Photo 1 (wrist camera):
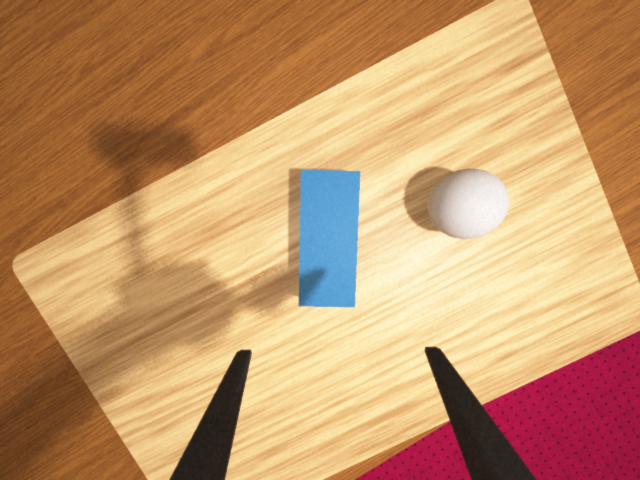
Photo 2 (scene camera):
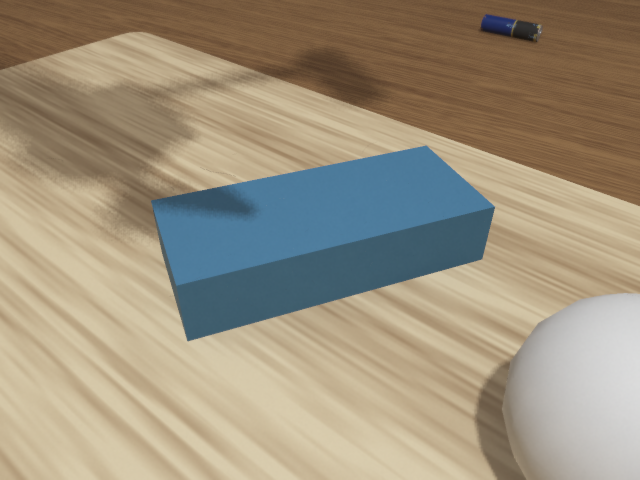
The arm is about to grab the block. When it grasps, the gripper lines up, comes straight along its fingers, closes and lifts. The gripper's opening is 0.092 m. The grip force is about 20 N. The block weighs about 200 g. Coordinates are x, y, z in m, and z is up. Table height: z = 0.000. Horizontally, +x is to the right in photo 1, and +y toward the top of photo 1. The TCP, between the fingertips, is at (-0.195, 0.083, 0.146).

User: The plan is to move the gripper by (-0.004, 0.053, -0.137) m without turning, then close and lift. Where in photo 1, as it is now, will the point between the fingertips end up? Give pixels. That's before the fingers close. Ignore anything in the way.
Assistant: (323, 232)

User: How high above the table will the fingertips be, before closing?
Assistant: 0.008 m

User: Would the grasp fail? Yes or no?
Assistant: No
